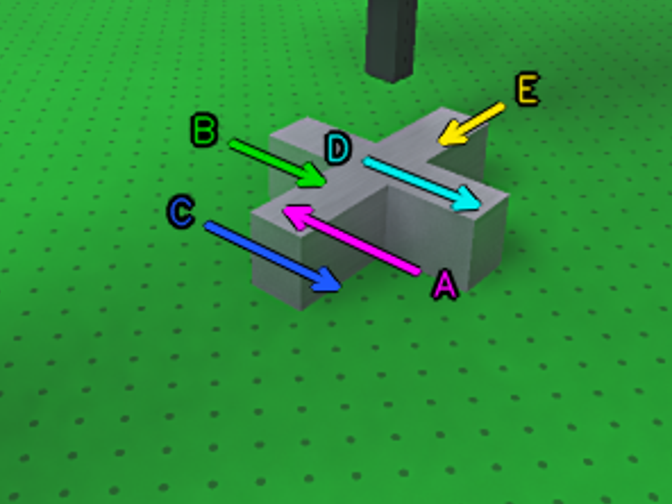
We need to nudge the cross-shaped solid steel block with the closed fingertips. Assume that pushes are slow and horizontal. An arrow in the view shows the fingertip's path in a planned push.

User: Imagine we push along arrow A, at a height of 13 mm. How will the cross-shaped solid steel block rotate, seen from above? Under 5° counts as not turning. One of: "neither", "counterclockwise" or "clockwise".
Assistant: clockwise
